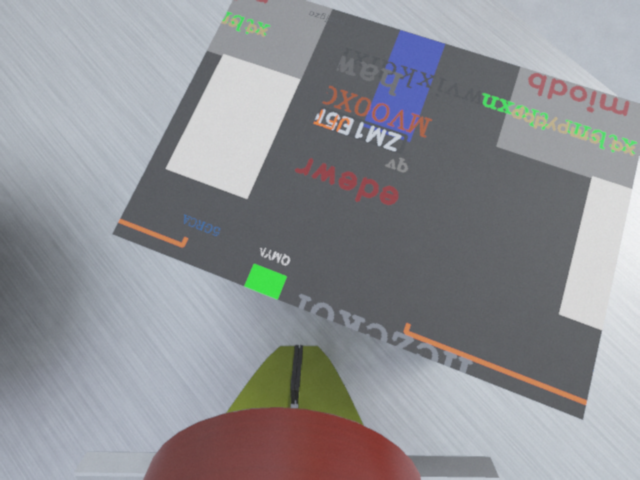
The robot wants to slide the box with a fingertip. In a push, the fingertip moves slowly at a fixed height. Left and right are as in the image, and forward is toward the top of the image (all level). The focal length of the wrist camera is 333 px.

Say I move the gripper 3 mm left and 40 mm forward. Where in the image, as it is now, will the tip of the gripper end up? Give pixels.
(294, 250)

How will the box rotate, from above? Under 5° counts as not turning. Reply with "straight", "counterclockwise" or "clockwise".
clockwise

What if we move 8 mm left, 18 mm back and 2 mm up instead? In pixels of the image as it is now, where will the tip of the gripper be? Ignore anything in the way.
(276, 402)
